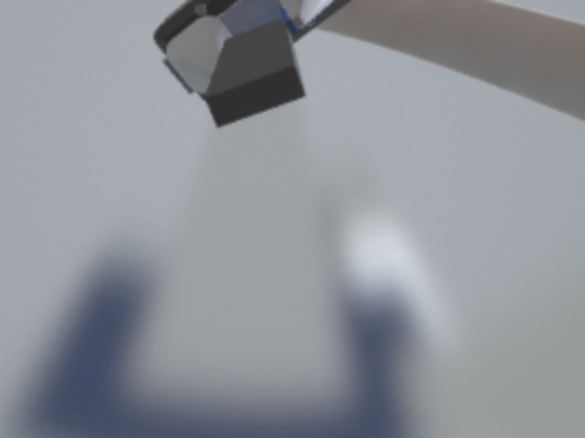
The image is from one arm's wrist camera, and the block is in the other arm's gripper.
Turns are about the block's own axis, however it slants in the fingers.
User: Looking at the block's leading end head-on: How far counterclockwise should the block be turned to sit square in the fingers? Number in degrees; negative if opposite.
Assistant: 16.7
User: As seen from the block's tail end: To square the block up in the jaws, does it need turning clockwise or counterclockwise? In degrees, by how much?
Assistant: Clockwise, 16.7°
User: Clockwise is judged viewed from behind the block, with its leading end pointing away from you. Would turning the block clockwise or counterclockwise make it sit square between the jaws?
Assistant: Clockwise
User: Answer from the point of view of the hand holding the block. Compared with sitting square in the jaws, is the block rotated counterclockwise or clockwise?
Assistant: Counterclockwise
